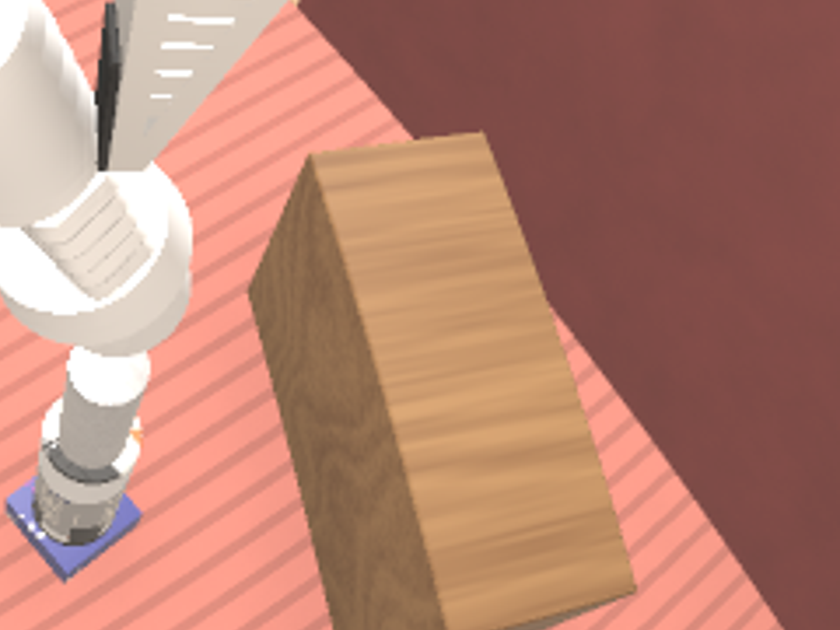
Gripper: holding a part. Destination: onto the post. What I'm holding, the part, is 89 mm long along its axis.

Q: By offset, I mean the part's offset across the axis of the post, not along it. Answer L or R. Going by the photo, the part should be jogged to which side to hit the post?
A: R

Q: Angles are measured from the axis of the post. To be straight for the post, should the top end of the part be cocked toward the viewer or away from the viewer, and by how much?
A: Away from the viewer, 11.0°

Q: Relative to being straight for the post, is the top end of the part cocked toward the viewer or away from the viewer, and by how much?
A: Toward the viewer, 11.0°

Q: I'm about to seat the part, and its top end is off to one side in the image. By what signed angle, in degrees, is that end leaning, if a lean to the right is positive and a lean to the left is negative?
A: -15.6°

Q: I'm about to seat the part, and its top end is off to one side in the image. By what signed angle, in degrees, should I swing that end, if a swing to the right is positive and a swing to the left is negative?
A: 15.6°

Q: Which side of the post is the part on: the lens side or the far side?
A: the far side
